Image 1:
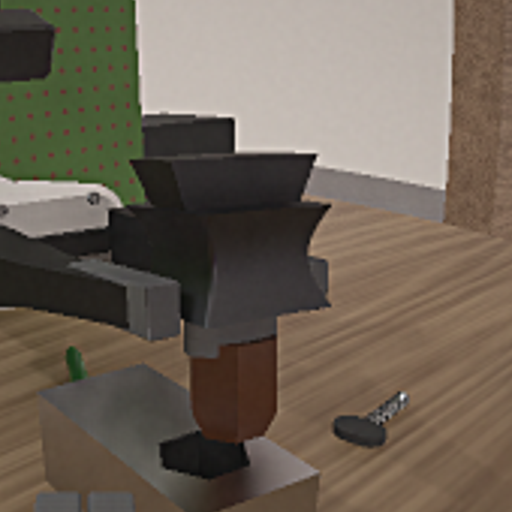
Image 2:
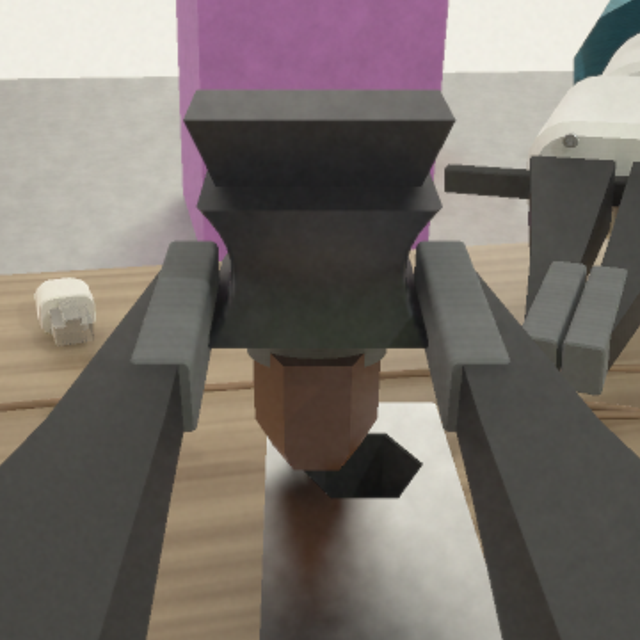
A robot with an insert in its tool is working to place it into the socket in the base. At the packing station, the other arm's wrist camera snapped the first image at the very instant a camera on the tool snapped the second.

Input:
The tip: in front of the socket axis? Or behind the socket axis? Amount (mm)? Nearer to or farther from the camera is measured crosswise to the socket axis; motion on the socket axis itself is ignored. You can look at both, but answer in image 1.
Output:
Behind, 5.1 mm
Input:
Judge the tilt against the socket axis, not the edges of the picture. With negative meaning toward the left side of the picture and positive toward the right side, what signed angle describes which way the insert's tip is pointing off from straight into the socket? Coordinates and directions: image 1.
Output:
+2°
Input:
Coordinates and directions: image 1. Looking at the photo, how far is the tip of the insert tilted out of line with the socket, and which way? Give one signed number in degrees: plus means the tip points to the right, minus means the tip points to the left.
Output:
2°
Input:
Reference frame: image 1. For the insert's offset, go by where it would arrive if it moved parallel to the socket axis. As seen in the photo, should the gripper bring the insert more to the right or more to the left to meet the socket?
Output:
It should bring it more to the left.
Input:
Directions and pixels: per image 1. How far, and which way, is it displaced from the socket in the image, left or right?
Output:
6.9 mm right
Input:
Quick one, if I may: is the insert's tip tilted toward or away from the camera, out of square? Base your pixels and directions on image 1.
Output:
Toward
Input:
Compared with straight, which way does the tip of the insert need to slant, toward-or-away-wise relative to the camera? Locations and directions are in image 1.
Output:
Away from the camera
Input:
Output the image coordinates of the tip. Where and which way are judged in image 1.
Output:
(232, 430)
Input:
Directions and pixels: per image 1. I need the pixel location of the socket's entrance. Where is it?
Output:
(203, 453)
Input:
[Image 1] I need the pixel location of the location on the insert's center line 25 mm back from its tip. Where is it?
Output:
(231, 332)
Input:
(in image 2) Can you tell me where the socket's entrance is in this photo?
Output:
(359, 463)
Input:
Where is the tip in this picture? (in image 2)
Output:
(316, 445)
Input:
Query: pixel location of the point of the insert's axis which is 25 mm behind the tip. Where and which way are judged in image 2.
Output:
(316, 333)
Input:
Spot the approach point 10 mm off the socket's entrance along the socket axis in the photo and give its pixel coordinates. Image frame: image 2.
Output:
(362, 419)
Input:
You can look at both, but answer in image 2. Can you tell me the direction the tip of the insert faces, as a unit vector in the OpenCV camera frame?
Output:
[0.00, 0.88, 0.47]
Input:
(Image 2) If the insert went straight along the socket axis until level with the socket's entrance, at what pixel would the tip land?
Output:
(315, 462)
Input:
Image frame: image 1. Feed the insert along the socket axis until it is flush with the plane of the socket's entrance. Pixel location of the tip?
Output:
(232, 444)
